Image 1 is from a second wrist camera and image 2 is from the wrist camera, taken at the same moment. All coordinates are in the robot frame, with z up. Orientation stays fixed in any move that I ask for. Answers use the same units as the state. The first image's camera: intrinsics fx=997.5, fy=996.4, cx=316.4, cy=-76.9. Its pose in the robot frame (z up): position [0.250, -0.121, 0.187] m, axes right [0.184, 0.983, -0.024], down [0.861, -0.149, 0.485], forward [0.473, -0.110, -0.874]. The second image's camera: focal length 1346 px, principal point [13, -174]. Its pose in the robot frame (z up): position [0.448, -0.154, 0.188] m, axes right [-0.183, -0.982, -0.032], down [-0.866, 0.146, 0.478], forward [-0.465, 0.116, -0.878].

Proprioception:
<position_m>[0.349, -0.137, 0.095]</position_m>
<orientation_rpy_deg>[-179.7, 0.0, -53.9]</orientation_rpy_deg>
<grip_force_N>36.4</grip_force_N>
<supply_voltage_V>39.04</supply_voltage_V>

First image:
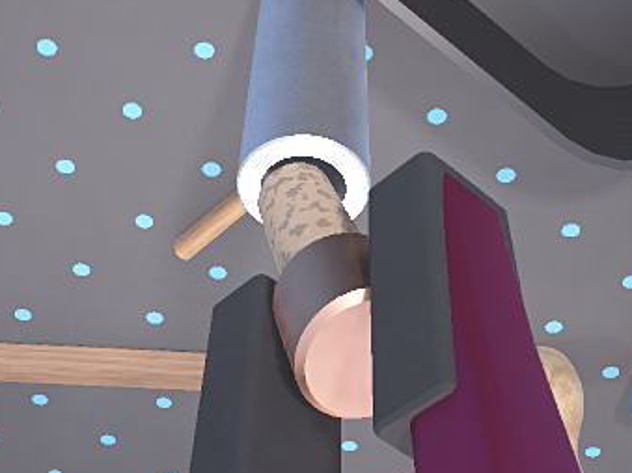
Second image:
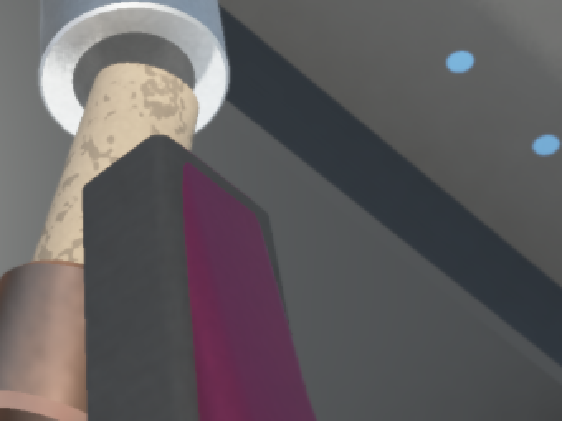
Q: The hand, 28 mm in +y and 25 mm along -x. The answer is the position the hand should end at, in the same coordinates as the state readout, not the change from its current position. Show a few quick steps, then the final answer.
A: Now at [0.349, -0.137, 0.095]
Move by [-0.025, 0.028, 0.000]
x: 0.349 - 0.025 = 0.324
y: -0.137 + 0.028 = -0.109
z: 0.095 + 0.000 = 0.095
Answer: [0.324, -0.109, 0.095]
